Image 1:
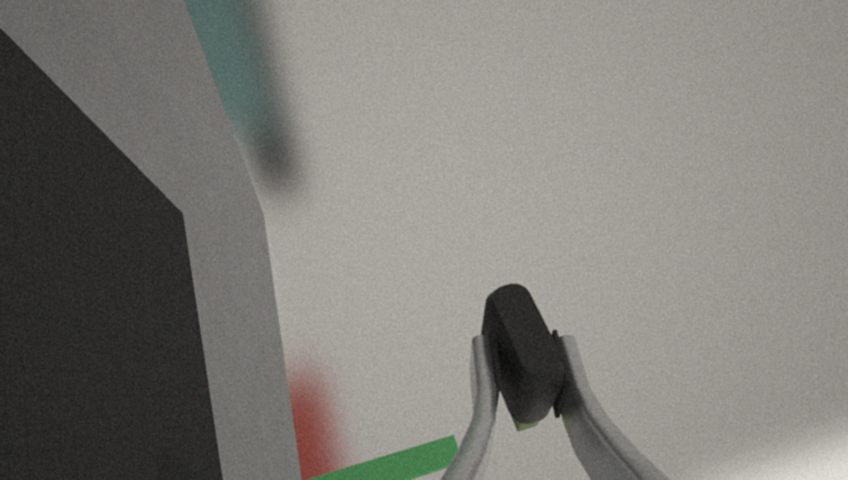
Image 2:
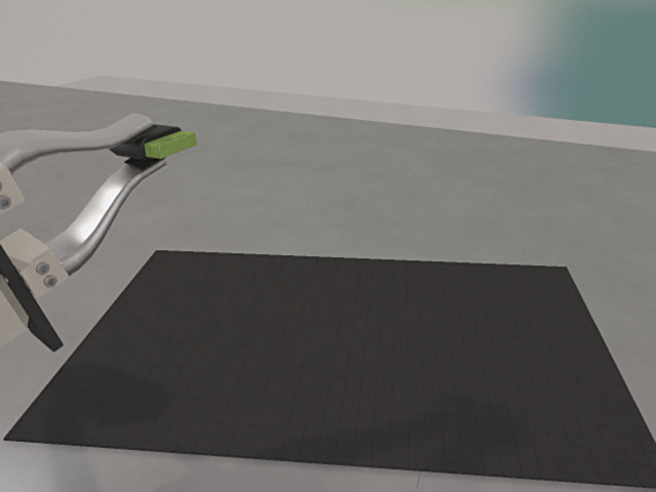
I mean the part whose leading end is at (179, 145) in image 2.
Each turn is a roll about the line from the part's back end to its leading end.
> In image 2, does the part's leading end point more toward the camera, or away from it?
toward
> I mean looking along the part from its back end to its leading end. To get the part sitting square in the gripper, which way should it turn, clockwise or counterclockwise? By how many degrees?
17° clockwise
